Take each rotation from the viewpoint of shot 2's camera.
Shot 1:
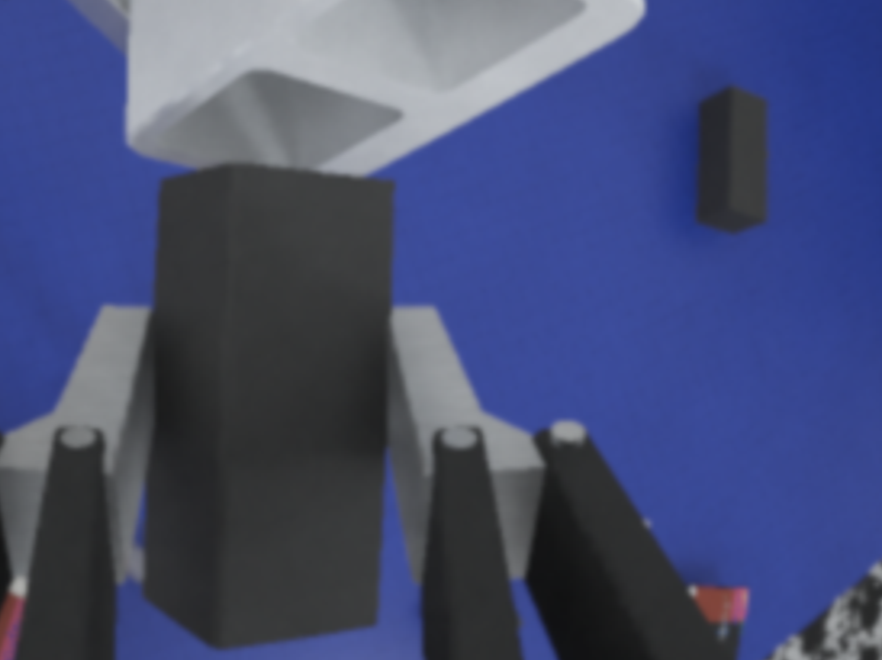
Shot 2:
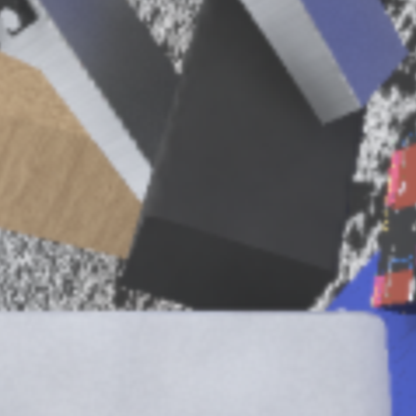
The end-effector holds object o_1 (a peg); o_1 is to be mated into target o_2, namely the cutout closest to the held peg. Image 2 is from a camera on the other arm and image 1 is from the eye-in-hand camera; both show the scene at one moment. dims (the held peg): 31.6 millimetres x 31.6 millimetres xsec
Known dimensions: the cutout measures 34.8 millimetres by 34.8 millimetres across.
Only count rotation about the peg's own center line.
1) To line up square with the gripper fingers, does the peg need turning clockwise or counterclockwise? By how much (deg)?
29° clockwise
